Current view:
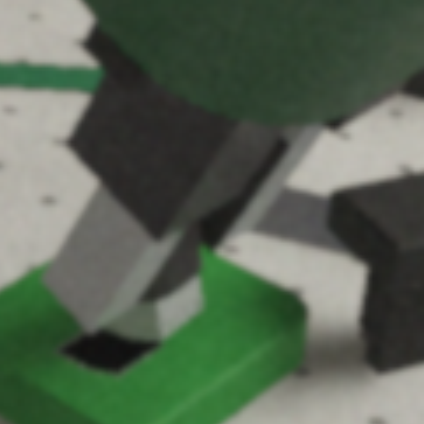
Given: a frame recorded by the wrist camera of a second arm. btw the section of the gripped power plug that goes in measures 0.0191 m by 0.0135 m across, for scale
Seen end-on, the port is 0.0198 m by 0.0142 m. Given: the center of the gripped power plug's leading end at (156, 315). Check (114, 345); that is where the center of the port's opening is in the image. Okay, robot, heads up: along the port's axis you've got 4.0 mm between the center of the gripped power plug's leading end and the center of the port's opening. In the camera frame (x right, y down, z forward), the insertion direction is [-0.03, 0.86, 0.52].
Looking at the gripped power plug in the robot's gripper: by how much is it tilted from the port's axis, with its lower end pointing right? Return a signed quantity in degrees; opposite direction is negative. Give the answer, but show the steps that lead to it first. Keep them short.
Lower end at (156, 315)
10 mm back along its center line: (151, 274)
If it were straight, that would be at (159, 275)
The difference has a component of 7.8 px left
At about 4.91 px/mm, that's 7.8 / 4.91 = 1.6 mm
Its back end leans asin(1.6 / 10) = 9° that way, so its lower end points right
Final answer: 9
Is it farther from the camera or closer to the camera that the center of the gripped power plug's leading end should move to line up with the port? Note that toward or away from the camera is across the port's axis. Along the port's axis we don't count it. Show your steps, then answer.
Lower end at (156, 315), port at (114, 345)
Gap along the axis ≈ 4.0 mm
Pushed straight in, it lands at (155, 330)
Its miss has a component of 17.6 px farther from the camera
Scale that way ≈ 2.89 px/mm
Offset = 17.6 / 2.89 = 6.1 mm
Final answer: closer
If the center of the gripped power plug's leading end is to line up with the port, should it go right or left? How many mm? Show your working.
Lower end at (156, 315), port at (114, 345)
Gap along the axis ≈ 4.0 mm
Pushed straight in, it lands at (155, 330)
Its miss has a component of 39.9 px right
Scale that way ≈ 4.84 px/mm
Offset = 39.9 / 4.84 = 8.2 mm
Final answer: 8.2 mm left
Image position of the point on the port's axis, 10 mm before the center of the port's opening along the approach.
(116, 305)
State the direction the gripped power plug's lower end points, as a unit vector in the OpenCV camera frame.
[0.13, 0.87, 0.47]
